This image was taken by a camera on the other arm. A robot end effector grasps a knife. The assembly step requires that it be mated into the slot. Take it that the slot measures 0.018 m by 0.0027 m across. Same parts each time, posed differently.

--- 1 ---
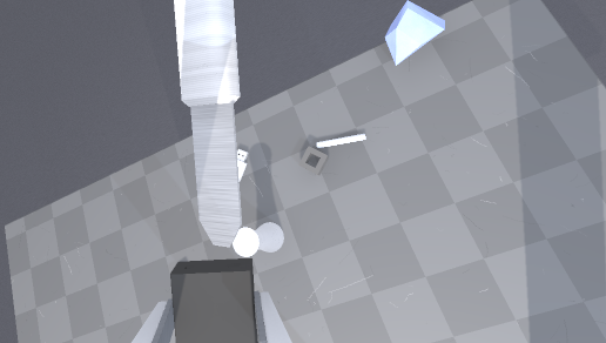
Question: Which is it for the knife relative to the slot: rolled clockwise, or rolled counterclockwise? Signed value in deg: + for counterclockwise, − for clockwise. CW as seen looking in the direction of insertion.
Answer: -27
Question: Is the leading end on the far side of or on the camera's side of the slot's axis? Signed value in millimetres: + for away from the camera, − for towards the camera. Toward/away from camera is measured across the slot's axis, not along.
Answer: -0.7
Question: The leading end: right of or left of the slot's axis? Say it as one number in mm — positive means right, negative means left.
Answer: 3.5
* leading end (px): (221, 245)
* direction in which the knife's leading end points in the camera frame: [0.07, 1.00, 0.05]

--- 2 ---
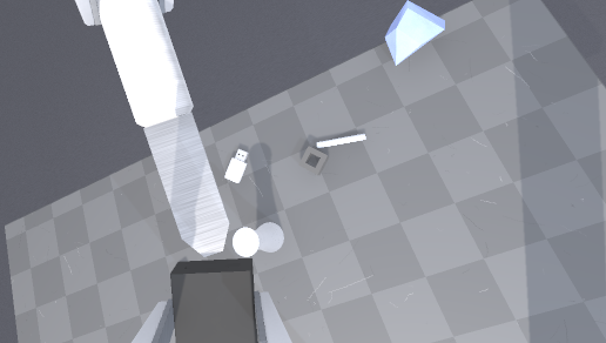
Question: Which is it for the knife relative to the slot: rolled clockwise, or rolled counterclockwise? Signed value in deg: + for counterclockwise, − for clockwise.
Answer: 2
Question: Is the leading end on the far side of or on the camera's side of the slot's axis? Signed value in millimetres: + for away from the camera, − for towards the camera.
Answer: -0.1
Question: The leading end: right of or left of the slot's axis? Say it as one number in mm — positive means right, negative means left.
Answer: 0.7
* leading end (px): (213, 253)
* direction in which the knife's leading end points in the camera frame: [0.32, 0.95, 0.04]

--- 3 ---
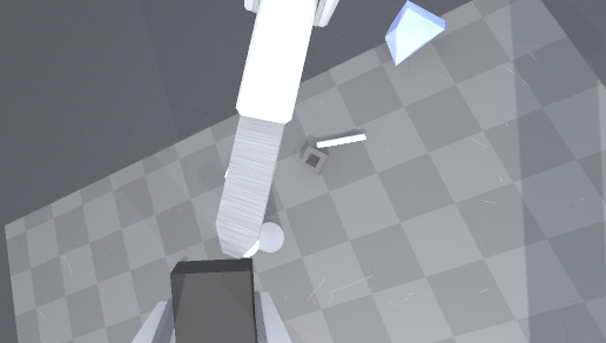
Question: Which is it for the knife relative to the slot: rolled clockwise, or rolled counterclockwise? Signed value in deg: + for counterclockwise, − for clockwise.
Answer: -25
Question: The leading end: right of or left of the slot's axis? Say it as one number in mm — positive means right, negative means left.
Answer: 6.3
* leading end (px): (231, 255)
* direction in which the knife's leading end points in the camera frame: [-0.22, 0.98, -0.01]

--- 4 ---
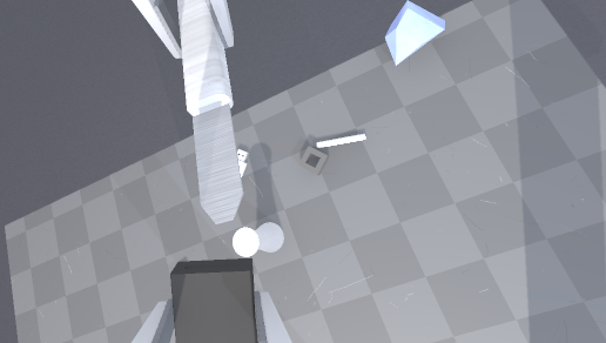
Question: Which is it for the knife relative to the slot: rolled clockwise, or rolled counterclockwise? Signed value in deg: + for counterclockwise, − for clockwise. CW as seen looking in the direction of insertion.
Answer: -15
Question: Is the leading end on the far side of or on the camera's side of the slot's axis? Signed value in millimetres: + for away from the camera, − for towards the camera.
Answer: 4.8
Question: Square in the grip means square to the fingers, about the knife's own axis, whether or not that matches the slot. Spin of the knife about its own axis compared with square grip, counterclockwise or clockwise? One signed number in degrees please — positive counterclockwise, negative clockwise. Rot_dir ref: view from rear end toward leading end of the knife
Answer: -9
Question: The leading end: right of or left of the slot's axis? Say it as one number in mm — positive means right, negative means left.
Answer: 5.1
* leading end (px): (224, 222)
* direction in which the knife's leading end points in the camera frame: [0.16, 0.86, -0.48]

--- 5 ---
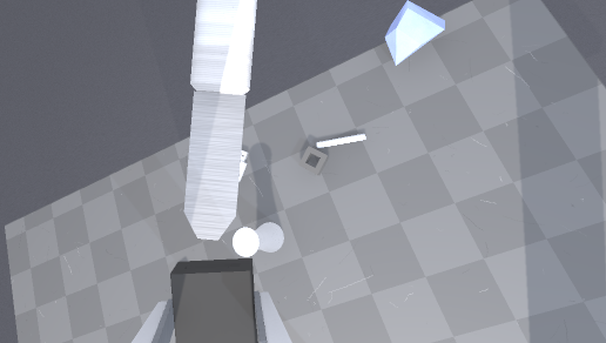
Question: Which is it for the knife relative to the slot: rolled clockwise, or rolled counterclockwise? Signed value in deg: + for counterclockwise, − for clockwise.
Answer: 0
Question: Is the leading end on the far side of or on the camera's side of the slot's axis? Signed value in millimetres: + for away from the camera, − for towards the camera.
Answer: -4.3
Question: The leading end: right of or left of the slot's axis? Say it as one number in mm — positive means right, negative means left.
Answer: -0.8
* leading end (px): (207, 239)
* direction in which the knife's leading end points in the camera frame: [-0.08, 1.00, 0.00]

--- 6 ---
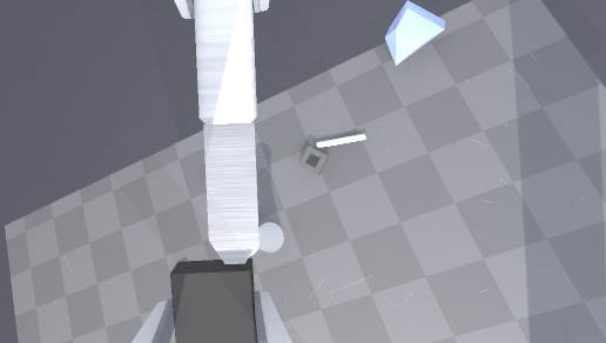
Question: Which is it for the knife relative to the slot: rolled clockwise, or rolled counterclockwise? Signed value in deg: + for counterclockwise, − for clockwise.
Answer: 0
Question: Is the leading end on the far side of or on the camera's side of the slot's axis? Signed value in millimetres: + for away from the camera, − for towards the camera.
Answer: -0.8
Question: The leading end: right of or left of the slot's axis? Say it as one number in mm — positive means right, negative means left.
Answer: 7.4
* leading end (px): (235, 263)
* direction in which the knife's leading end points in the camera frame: [0.04, 1.00, 0.05]

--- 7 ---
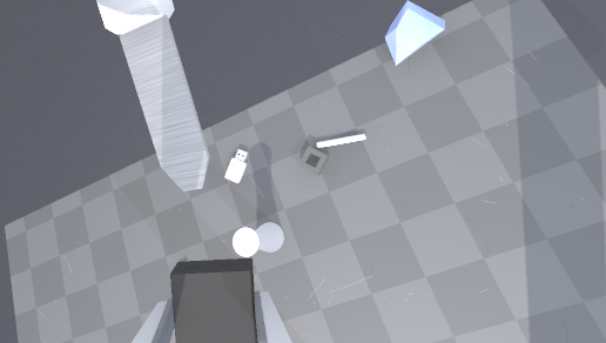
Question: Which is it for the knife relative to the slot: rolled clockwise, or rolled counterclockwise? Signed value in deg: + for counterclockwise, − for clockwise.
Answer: -23
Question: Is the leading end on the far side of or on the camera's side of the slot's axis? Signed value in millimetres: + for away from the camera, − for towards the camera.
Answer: -15.8
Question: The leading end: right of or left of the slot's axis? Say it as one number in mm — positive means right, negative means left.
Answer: -4.0
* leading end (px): (193, 189)
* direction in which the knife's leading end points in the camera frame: [0.27, 0.96, 0.11]

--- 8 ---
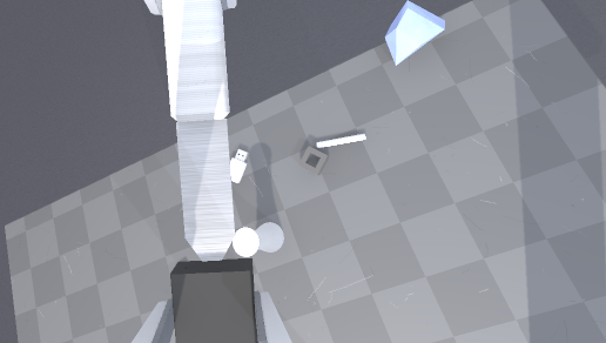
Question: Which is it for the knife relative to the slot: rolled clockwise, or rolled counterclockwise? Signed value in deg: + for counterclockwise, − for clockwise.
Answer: 0
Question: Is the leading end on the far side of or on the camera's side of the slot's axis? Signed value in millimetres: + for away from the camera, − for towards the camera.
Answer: 0.0
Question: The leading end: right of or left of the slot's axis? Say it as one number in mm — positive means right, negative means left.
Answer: 0.0
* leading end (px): (212, 260)
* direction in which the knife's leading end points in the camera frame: [0.07, 1.00, 0.05]
